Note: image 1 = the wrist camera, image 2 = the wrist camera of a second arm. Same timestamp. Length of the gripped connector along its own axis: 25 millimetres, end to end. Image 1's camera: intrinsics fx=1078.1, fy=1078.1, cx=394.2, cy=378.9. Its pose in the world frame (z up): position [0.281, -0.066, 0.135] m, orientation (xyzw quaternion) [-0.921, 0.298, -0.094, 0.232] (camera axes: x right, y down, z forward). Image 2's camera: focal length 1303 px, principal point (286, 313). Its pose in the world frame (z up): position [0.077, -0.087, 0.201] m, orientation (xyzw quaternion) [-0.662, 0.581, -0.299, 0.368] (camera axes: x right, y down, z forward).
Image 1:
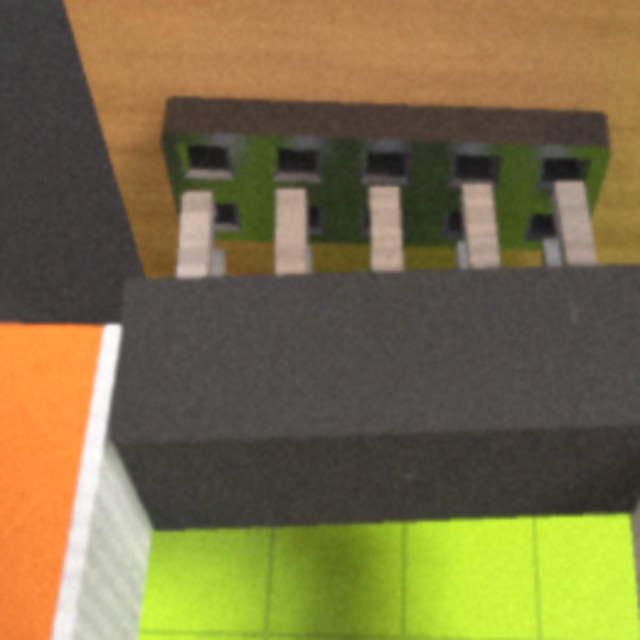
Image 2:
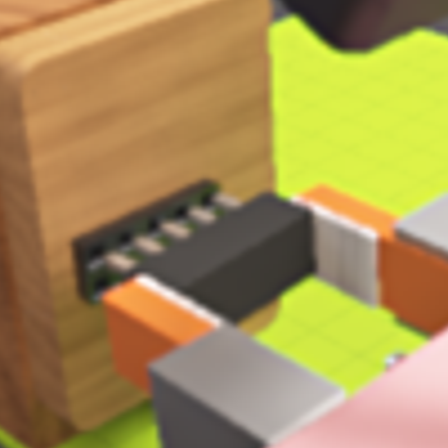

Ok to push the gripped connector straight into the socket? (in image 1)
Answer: No. Swing the gripped connector's tail end 3.3 deg left, pivoting on its leading end. Shift the gripped connector 1.1 mm away from the camera. Then guide it straight in.
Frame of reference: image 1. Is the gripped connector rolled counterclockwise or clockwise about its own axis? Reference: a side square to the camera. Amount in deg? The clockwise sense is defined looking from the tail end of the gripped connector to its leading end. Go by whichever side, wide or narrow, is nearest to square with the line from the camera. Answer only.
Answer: 1.7 deg clockwise
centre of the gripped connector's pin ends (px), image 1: (384, 225)
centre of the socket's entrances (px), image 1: (384, 196)
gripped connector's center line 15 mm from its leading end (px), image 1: (391, 367)
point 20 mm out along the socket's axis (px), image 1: (380, 385)
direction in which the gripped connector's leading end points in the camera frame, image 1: [-0.04, -0.86, 0.51]
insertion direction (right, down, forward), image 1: [0.01, -0.87, 0.48]
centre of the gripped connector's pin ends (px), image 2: (168, 245)
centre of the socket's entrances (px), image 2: (157, 243)
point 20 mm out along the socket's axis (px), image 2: (216, 275)
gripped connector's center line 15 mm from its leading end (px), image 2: (216, 266)
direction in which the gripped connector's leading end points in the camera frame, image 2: [-0.74, -0.33, 0.59]
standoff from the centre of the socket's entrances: 4.1 mm
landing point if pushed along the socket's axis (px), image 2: (156, 239)
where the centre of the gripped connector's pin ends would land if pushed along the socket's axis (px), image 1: (385, 189)
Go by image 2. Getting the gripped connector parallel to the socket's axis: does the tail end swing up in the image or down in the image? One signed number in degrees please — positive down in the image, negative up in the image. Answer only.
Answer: +3.5
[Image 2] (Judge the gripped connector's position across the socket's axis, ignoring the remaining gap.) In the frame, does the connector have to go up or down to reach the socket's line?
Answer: It has to go down in the frame.
